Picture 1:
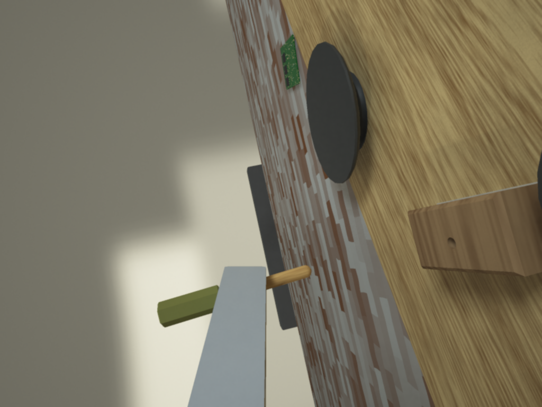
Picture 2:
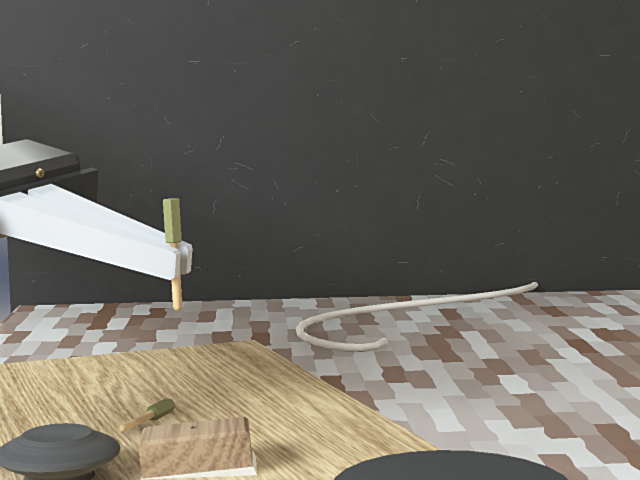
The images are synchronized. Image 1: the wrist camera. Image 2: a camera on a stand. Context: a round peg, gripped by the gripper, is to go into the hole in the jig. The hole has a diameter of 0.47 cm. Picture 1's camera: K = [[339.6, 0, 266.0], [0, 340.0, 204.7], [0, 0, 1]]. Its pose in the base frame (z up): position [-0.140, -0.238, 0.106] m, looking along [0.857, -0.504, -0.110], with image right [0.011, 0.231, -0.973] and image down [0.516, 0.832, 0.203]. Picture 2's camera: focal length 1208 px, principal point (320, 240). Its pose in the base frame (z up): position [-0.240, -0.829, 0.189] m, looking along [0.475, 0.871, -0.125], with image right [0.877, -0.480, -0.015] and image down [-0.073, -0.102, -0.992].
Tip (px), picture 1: (311, 269)
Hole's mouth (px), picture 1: (451, 243)
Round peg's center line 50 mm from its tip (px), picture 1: (176, 310)
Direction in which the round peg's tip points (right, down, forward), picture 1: [0.96, -0.25, 0.15]
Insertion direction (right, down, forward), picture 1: [0.96, -0.19, 0.18]
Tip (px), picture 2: (177, 310)
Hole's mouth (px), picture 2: (195, 427)
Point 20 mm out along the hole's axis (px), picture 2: (191, 388)
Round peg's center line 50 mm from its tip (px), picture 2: (171, 209)
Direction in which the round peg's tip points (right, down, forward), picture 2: [0.05, 1.00, 0.07]
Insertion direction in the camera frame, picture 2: [0.09, 0.99, 0.13]
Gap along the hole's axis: 60.8 mm
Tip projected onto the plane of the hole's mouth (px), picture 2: (190, 429)
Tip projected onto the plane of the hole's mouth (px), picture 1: (453, 235)
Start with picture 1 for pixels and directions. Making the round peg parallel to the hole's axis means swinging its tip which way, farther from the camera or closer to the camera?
Farther
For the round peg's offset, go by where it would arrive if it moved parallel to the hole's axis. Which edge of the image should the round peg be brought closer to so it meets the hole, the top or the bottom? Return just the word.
bottom
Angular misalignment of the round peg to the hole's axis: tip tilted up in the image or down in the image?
Up
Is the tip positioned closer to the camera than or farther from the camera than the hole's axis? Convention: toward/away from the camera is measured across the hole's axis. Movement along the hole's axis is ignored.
Closer
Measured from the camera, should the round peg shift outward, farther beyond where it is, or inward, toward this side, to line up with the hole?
Outward
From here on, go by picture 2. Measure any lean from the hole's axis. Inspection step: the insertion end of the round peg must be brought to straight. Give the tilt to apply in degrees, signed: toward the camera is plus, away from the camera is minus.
-3°
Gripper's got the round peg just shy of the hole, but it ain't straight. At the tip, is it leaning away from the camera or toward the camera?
Toward
